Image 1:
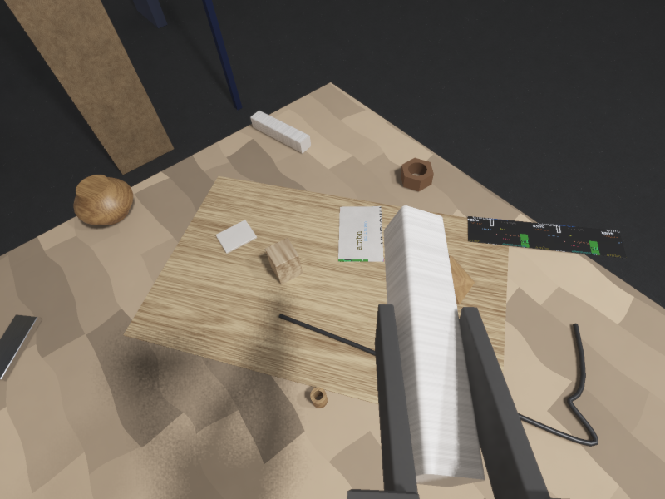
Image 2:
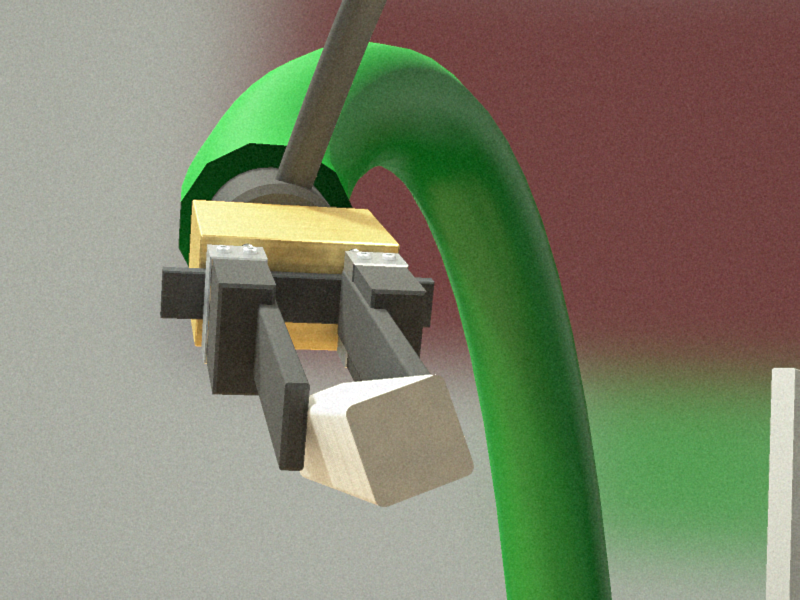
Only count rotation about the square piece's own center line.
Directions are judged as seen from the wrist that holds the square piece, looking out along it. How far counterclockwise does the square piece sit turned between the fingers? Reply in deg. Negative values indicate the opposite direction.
-21

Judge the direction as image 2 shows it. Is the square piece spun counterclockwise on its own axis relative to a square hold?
yes
